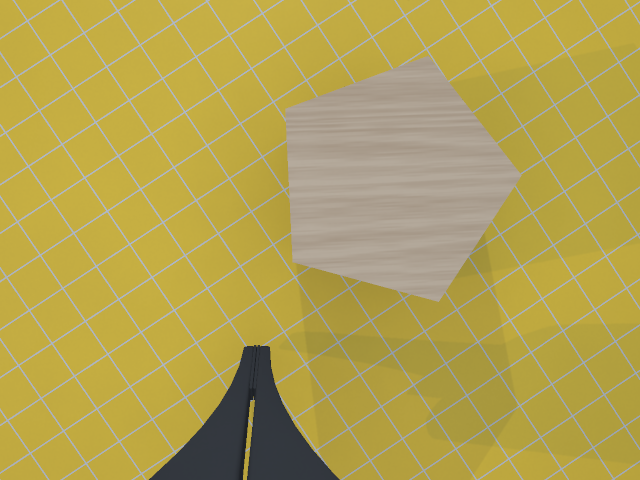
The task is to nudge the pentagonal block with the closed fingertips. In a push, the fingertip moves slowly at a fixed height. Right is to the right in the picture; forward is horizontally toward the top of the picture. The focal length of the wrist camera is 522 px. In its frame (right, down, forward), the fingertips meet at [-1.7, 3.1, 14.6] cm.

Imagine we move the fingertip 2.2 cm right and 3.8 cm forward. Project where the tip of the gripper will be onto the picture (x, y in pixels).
[337, 215]

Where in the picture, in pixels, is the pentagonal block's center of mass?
[383, 187]

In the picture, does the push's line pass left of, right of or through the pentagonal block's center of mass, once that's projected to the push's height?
Left of it

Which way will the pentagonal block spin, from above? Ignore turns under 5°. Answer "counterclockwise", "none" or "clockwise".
clockwise

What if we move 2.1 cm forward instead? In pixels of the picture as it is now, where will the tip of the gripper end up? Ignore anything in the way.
[257, 276]
